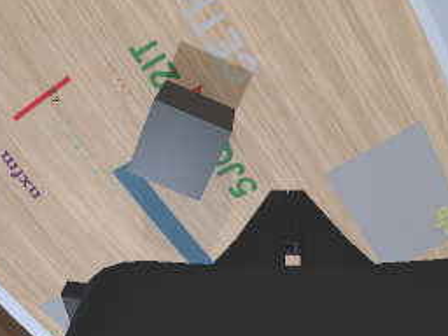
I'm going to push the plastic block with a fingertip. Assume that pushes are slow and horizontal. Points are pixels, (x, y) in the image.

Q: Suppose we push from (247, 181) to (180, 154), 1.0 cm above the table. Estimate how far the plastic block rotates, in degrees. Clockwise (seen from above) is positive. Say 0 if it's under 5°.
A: 44
